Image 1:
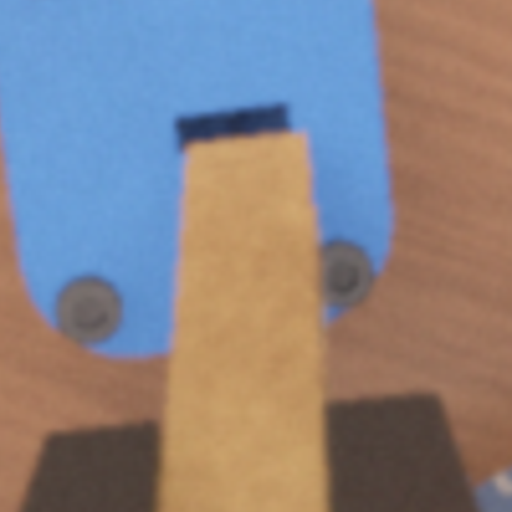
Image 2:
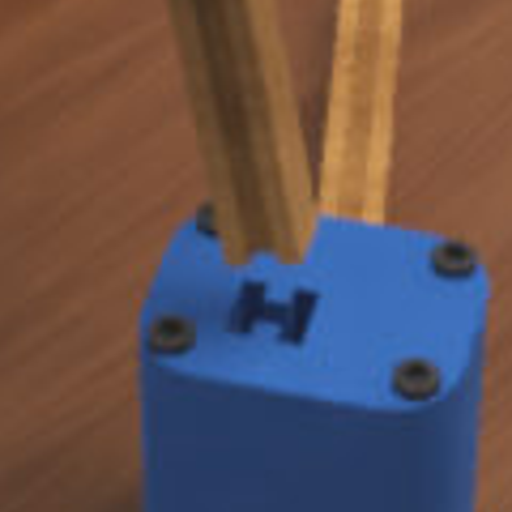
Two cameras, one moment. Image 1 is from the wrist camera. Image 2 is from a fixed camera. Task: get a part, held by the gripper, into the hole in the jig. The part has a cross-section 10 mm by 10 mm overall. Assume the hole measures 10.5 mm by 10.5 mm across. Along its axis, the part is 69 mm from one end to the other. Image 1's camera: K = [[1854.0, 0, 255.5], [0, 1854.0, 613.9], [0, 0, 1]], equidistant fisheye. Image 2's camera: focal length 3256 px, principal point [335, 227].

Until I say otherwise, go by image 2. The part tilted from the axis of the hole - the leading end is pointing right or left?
Right

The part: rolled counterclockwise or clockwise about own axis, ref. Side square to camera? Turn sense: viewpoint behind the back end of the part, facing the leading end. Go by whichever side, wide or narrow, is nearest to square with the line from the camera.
Clockwise

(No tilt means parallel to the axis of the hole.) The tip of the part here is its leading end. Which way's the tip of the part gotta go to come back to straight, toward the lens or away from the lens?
Away

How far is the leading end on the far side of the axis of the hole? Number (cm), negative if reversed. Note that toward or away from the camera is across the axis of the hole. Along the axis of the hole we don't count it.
0.01
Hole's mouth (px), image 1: [237, 165]
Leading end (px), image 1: [254, 191]
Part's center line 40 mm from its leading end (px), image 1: [253, 457]
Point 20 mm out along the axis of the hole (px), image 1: [269, 212]
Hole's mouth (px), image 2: [272, 312]
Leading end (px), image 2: [272, 245]
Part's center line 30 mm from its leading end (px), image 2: [229, 37]
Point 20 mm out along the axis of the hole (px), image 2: [272, 196]
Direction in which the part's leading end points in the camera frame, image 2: [0.17, 0.86, 0.48]
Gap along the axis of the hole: 1.17 cm
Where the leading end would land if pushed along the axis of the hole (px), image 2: [272, 311]
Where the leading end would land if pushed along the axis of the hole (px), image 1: [236, 165]

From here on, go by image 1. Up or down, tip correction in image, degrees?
Down 14°

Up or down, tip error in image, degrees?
Up 14°
